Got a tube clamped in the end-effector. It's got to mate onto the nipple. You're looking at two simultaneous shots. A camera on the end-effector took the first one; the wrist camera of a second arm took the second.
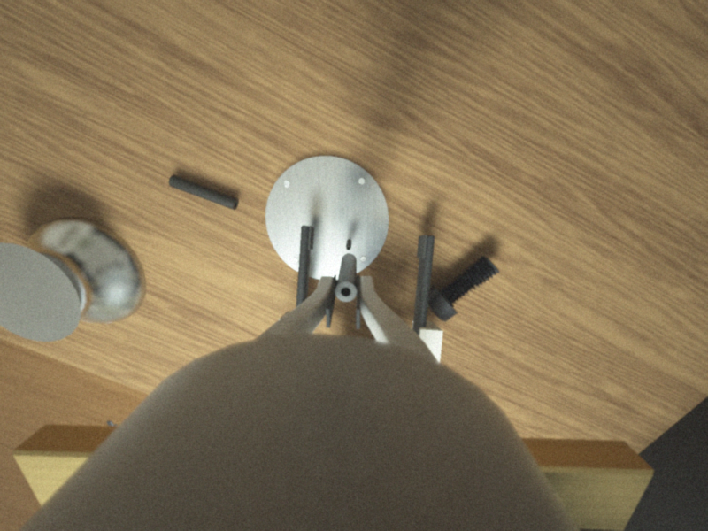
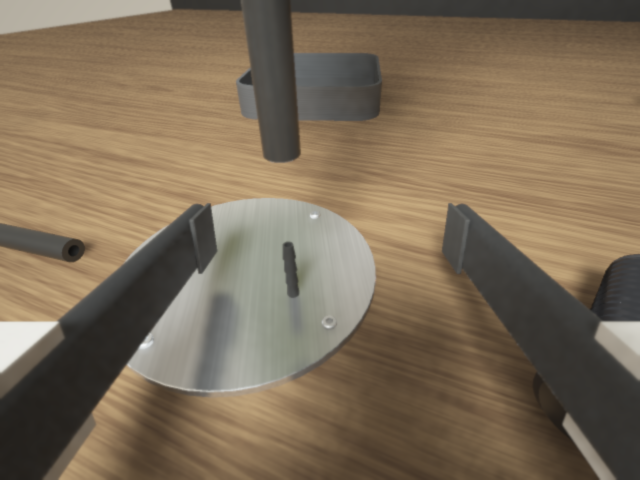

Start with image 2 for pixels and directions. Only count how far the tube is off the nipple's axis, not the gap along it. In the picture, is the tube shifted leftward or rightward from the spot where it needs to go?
It's shifted rightward.
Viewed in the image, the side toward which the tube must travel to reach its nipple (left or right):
Left
